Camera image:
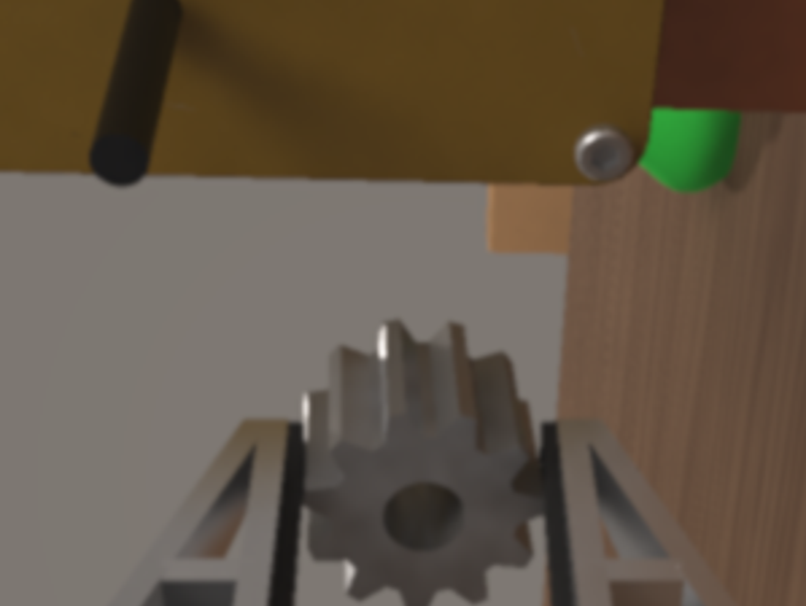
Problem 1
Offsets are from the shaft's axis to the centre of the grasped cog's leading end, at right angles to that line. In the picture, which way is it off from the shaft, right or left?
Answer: right

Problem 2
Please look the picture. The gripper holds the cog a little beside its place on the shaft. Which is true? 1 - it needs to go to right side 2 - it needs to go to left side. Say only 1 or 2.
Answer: 2

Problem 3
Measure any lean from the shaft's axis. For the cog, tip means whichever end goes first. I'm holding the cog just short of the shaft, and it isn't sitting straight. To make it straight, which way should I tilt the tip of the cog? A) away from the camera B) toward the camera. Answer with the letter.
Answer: B

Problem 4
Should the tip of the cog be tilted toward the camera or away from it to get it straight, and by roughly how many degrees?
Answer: Toward the camera, 8°

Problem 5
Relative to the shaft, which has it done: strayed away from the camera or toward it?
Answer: away

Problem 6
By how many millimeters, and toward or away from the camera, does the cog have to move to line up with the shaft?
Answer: 5.3 mm toward the camera.
